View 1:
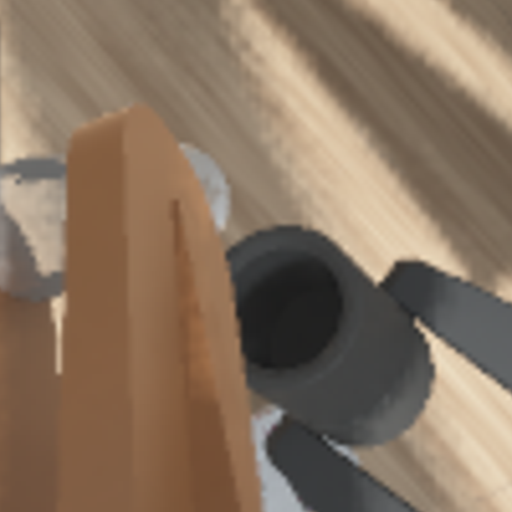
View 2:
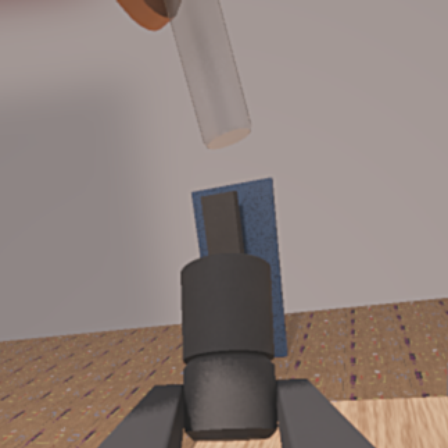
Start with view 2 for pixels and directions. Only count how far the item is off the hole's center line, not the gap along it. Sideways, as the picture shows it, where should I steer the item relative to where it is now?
Further left
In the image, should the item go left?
Yes
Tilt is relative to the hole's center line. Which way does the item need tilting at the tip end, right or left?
Left
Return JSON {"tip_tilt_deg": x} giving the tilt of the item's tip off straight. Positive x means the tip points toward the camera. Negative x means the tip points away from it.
{"tip_tilt_deg": -17}
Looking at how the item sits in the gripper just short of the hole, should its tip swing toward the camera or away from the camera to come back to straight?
Its tip should swing 17° toward the camera.
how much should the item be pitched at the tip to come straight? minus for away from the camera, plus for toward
+17°
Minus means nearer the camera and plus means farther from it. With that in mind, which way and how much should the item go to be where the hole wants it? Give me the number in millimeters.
-2.2 mm
